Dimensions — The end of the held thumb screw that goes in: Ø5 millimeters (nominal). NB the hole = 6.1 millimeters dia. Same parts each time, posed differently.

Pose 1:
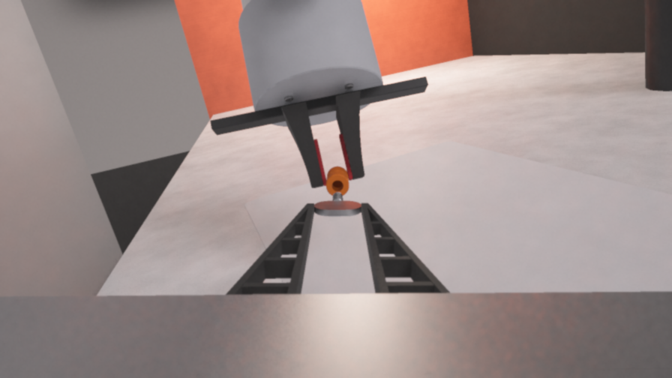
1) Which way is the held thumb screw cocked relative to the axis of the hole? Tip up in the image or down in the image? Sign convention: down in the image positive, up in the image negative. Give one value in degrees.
0
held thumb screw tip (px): (337, 197)
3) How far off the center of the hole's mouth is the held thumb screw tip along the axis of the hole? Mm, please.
Can't tell exactly when looking along the axis: roughly 3 to 26 mm. A look from the side would help.

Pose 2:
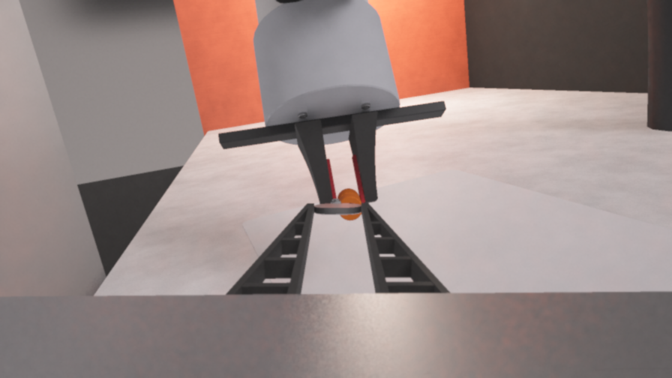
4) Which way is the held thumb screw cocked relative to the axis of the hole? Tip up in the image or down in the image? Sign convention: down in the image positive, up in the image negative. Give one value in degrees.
6
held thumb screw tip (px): (335, 203)
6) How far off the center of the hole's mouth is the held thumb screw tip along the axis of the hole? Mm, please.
Can't tell exactly when looking along the axis: roughly 0 to 12 mm. A look from the side would help.

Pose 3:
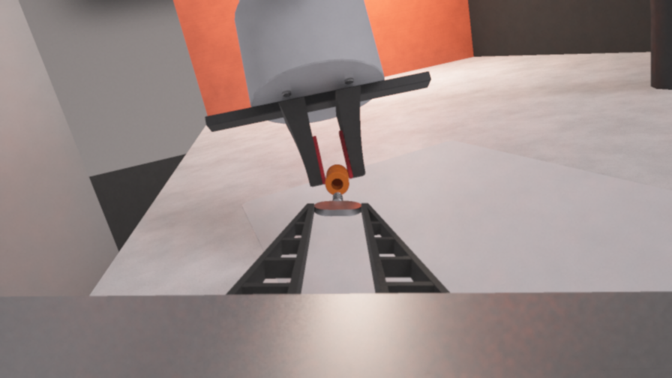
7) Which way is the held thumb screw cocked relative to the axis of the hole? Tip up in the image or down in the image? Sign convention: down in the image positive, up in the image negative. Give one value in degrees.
0
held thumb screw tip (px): (337, 197)
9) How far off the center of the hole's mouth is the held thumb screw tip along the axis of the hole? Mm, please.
Can't tell exactly when looking along the axis: roughly 0 to 17 mm. A look from the side would help.

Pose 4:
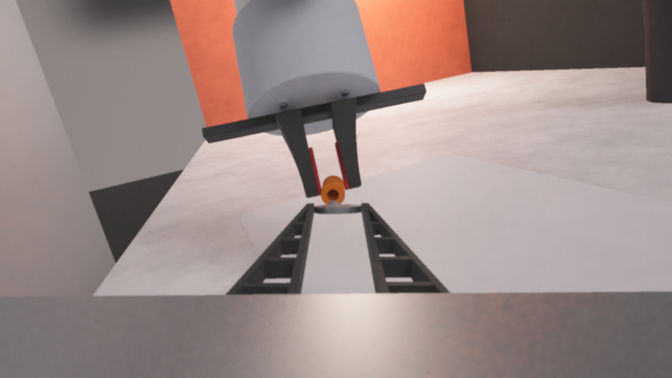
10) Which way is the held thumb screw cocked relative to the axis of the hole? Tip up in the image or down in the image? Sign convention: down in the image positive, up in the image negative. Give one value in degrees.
9
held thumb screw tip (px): (332, 205)
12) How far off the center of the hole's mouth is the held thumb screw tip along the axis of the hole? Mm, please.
Can't tell exactly when looking along the axis: roughly 0 to 17 mm. A look from the side would help.

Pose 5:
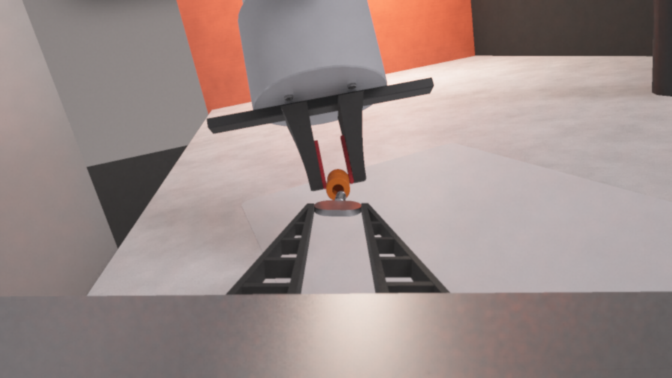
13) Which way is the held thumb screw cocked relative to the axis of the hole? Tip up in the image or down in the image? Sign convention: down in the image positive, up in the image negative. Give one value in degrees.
-1
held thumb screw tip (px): (341, 196)
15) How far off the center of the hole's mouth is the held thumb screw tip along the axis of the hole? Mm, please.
Can't tell exactly when looking along the axis: roughly 0 to 17 mm. A look from the side would help.

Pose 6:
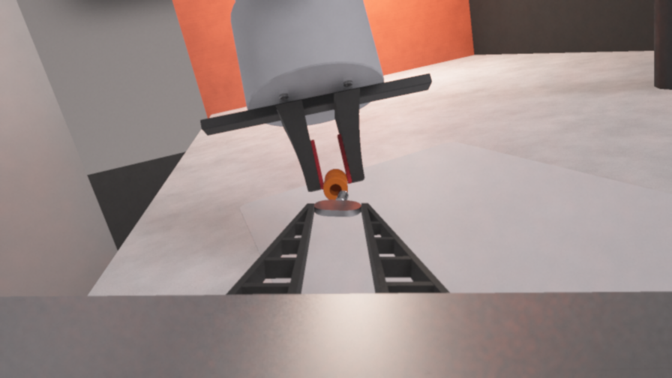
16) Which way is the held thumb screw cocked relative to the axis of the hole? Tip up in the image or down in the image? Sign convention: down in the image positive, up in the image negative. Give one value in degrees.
-2
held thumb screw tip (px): (343, 195)
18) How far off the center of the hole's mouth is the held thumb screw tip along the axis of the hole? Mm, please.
Can't tell exactly when looking along the axis: roughly 0 to 12 mm. A look from the side would help.
